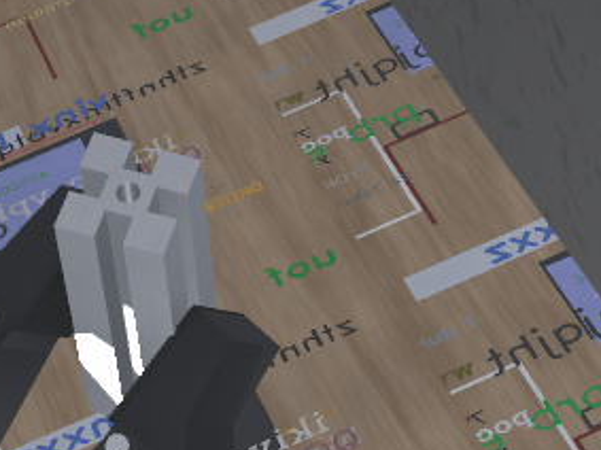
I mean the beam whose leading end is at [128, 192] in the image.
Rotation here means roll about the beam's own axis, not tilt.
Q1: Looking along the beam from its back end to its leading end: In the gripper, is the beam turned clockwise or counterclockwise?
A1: clockwise
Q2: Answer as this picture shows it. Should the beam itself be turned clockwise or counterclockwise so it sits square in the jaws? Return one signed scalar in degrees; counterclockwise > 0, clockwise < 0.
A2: -28
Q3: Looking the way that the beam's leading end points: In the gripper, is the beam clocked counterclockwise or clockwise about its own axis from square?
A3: clockwise
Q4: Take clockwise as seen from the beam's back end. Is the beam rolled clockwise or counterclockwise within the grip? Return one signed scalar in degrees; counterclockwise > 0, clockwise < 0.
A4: -28
